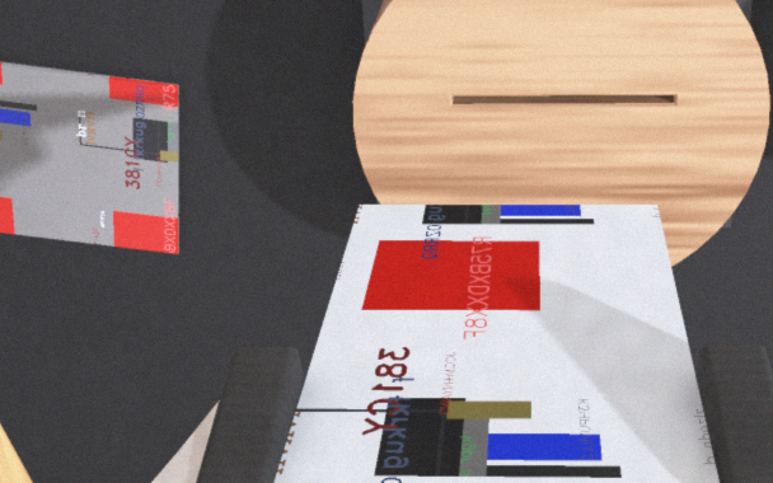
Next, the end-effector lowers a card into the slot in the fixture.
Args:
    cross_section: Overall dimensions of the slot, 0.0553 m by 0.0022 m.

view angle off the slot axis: 24°

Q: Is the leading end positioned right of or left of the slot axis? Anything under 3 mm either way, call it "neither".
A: left
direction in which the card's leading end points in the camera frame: [0.02, -0.41, 0.91]
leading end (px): (508, 206)
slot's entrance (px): (563, 100)

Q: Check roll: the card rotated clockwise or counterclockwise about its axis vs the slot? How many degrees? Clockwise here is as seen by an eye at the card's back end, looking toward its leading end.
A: 0°
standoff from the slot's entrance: 69.2 mm
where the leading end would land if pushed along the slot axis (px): (511, 62)

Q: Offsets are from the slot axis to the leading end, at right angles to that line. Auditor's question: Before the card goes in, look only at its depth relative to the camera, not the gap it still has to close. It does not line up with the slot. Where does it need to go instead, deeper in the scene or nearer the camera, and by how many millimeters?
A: Deeper in the scene, 10.7 mm

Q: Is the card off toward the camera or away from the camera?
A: toward the camera
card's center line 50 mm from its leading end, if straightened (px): (503, 392)
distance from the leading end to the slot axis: 16.3 mm
